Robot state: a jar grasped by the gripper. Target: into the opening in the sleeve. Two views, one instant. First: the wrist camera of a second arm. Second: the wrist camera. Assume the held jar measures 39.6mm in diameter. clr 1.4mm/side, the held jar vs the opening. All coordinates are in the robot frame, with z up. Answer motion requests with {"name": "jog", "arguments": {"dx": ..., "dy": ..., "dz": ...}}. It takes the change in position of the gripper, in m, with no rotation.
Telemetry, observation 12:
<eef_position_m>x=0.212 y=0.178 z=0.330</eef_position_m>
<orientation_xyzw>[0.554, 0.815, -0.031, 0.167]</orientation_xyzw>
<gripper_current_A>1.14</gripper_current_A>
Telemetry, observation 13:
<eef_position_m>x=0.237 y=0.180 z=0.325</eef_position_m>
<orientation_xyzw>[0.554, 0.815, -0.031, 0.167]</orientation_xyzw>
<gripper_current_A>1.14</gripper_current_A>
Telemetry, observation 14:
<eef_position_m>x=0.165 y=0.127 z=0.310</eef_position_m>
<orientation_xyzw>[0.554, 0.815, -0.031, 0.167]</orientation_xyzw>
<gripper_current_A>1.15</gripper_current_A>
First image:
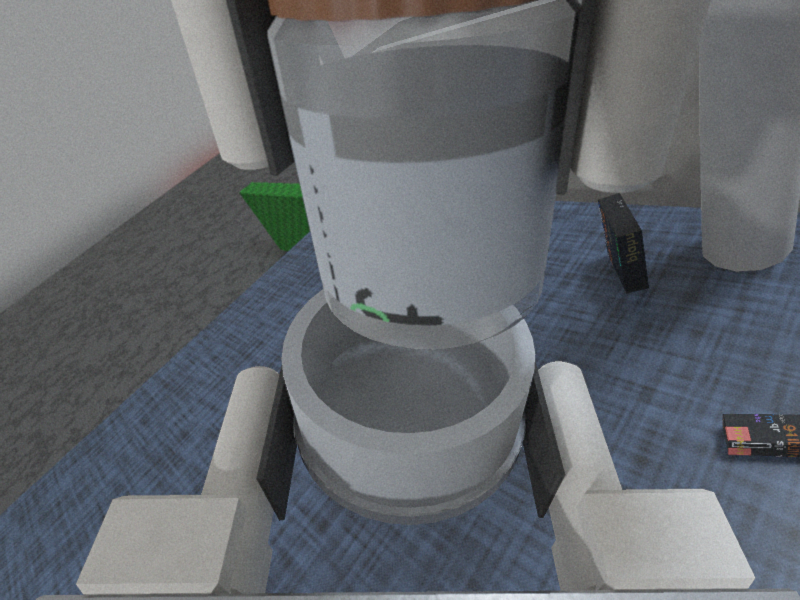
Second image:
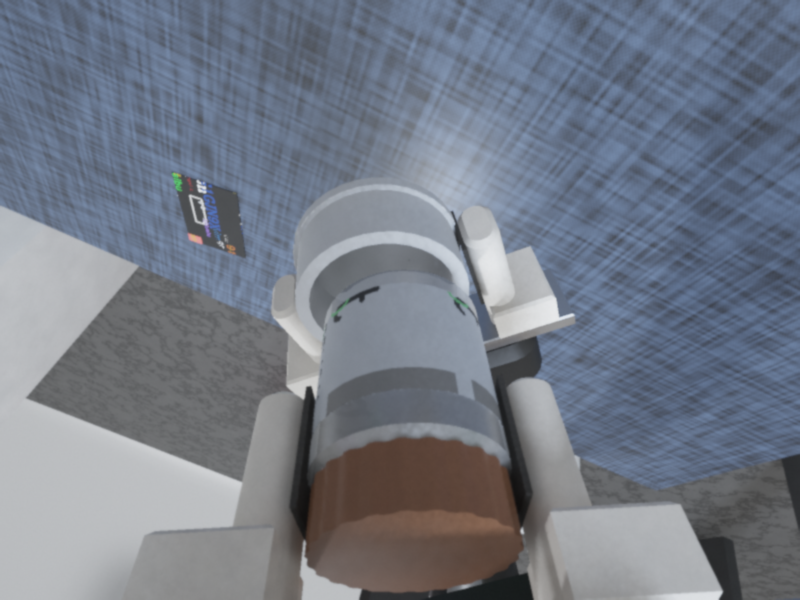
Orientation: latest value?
[0.554, 0.815, -0.031, 0.167]

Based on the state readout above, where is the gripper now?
x=0.165 y=0.127 z=0.310

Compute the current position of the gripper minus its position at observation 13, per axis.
x=-0.072 y=-0.053 z=-0.015
